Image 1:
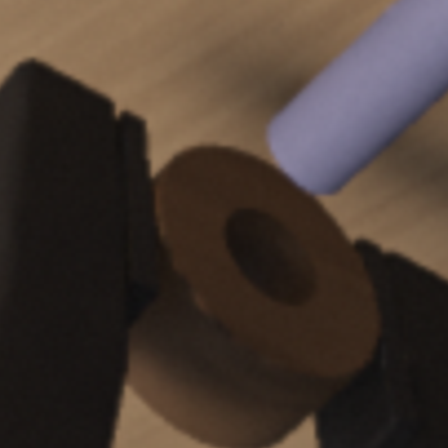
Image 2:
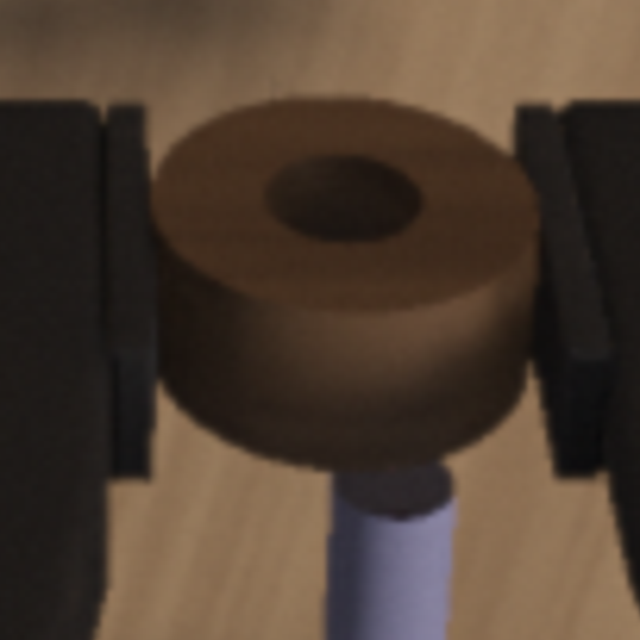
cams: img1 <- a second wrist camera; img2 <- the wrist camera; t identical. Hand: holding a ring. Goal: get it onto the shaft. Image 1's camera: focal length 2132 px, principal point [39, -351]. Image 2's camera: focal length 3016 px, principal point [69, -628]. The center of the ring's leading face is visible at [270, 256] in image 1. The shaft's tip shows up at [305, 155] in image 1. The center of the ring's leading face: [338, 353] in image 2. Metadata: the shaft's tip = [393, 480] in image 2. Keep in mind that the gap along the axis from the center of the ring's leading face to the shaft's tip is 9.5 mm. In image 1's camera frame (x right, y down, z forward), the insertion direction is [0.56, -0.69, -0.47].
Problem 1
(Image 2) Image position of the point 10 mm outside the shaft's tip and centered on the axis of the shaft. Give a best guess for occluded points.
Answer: [401, 334]
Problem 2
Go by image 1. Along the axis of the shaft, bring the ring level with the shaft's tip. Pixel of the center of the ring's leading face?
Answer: [345, 188]
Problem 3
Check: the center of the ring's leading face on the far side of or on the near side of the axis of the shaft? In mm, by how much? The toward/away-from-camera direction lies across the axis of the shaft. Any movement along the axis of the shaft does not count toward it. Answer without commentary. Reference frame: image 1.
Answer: 1.0 mm to the far side
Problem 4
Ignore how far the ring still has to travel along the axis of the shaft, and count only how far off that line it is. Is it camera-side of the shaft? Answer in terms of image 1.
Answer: No.
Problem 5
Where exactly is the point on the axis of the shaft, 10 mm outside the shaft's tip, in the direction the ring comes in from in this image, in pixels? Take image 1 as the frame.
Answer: [228, 227]
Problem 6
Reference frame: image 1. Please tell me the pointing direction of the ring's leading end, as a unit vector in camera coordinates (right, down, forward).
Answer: [0.54, -0.71, -0.46]
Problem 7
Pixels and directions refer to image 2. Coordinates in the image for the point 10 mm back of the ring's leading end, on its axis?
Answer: [343, 204]
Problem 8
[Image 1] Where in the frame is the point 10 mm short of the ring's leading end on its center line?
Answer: [198, 327]
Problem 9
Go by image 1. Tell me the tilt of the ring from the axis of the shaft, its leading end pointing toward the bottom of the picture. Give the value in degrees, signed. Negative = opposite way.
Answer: -2
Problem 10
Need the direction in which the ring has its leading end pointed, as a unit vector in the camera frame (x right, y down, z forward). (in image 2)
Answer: [0.00, 0.95, 0.31]
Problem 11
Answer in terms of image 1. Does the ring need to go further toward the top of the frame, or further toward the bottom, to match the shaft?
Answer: Further toward the top
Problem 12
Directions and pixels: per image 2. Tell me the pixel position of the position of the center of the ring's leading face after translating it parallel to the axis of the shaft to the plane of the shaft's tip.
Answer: [330, 492]
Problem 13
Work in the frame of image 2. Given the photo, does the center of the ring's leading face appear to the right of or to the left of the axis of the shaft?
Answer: left
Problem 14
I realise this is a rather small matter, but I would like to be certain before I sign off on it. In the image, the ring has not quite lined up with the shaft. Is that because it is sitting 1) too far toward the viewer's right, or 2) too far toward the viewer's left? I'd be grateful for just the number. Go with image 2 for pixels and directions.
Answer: 2
